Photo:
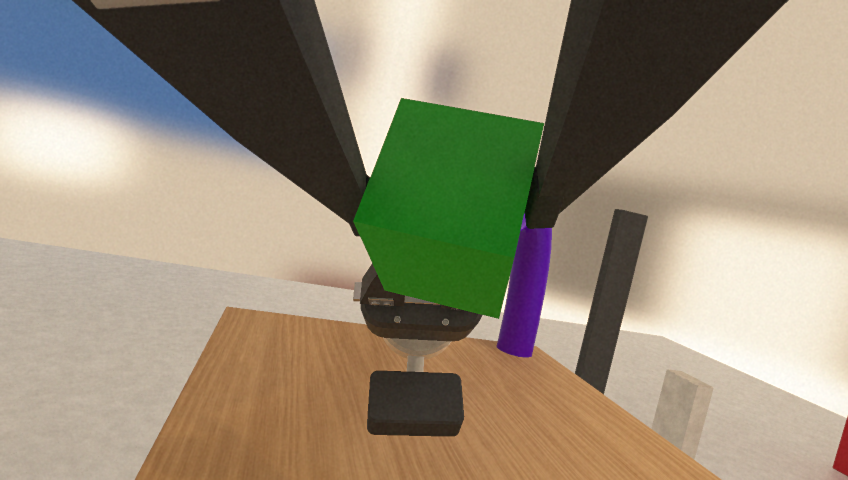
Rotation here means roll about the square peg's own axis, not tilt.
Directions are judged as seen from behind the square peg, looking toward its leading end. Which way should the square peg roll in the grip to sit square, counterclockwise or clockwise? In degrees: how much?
16.7° counterclockwise

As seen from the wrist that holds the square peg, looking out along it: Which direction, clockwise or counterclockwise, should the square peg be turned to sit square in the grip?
Counterclockwise

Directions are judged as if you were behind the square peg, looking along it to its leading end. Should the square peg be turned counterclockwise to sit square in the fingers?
Yes

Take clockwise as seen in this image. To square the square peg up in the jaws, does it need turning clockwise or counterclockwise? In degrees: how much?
16.7° counterclockwise
